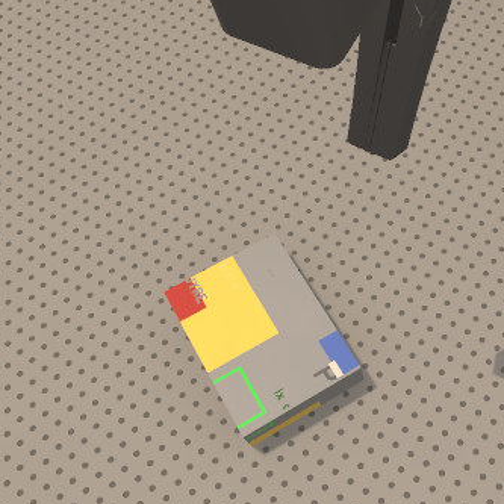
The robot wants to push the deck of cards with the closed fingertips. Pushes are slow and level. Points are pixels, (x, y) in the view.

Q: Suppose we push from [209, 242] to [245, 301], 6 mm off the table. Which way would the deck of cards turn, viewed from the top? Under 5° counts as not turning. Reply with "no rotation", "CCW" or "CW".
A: no rotation
